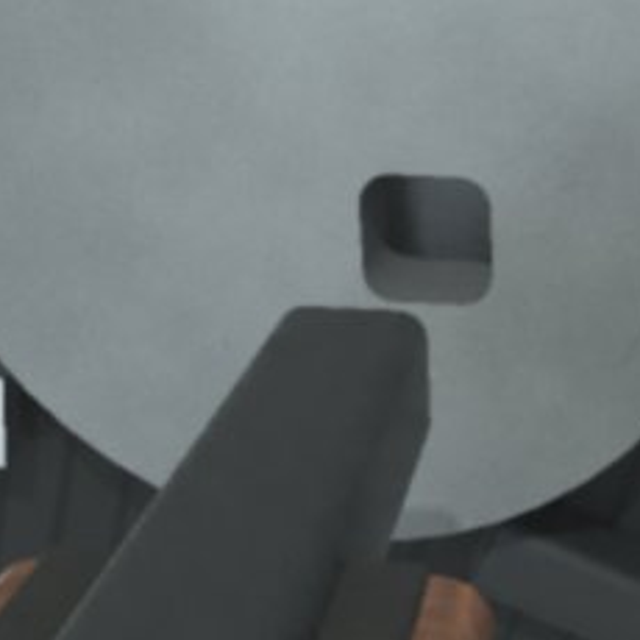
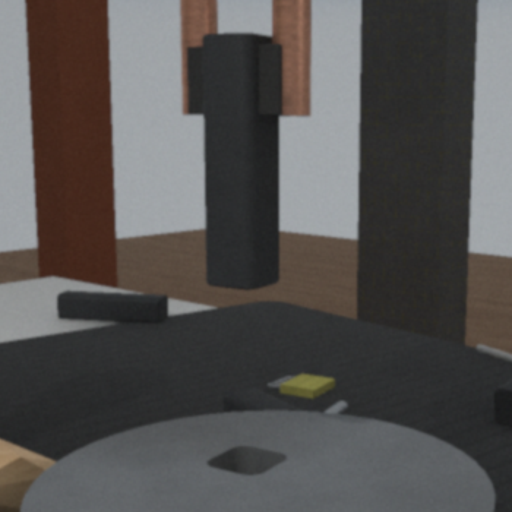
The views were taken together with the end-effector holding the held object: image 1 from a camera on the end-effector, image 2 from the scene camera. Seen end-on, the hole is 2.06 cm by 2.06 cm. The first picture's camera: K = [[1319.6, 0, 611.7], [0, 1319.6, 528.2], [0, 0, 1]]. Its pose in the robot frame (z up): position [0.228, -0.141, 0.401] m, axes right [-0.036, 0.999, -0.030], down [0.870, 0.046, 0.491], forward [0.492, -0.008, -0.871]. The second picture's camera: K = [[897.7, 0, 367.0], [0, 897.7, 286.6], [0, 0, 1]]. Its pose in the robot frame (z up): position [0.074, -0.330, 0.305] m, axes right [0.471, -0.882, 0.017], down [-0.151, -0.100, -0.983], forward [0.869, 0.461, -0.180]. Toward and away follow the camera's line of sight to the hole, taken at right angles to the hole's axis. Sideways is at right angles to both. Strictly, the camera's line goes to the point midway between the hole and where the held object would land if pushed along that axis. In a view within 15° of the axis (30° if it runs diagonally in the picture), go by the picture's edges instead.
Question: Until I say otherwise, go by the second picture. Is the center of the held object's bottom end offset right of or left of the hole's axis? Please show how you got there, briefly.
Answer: Tip at [243, 283], hole at [247, 460]
Gap along the axis ≈ 55.9 mm
Pushed straight in, it lands at [244, 460]
Its miss has a component of 2.5 px left
Scale that way ≈ 3.24 px/mm
Offset = 2.5 / 3.24 = 0.8 mm
Answer: Left
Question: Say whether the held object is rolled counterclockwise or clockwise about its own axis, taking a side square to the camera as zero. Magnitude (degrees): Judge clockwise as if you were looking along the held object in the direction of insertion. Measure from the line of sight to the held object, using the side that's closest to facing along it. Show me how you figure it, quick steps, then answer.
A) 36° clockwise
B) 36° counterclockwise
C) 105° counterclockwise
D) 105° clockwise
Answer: Across its tip, its midline runs from [221, 281] to [265, 286]
Square to the camera, that would run from [216, 284] to [270, 283]
So it's rolled about 36° clockwise
Answer: A
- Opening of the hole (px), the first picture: [426, 241]
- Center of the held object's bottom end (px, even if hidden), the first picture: [356, 375]
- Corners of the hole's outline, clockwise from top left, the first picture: [356, 172], [491, 178], [492, 307], [364, 301]
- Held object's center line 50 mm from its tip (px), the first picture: [242, 601]
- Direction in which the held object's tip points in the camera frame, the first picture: [0.03, -0.49, 0.87]
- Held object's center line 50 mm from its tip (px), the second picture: [241, 114]
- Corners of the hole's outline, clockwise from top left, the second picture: [200, 464], [240, 444], [293, 455], [255, 477]
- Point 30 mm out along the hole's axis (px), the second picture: [246, 367]
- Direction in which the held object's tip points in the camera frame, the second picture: [-0.02, 0.98, 0.18]
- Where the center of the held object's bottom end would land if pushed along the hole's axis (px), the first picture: [427, 235]
